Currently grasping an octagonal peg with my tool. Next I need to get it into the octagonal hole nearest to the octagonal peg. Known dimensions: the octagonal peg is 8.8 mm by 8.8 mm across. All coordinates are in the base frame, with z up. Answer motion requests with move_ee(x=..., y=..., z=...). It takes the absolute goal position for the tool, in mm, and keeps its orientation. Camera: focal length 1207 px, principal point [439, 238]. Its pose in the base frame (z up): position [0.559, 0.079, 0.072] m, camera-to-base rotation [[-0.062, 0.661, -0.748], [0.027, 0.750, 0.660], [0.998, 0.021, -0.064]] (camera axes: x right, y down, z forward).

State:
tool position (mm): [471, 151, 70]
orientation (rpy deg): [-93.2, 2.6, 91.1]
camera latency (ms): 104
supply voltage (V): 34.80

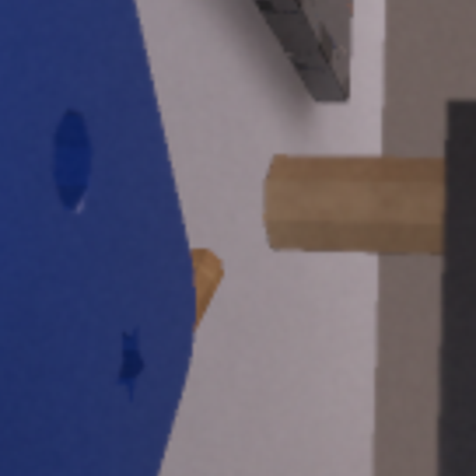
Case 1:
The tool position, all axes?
[471, 151, 70]

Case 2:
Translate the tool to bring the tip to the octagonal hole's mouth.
move_ee(x=468, y=149, z=50)

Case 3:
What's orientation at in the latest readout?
[-93.2, 2.6, 91.1]

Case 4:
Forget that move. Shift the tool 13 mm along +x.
move_ee(x=484, y=151, z=70)
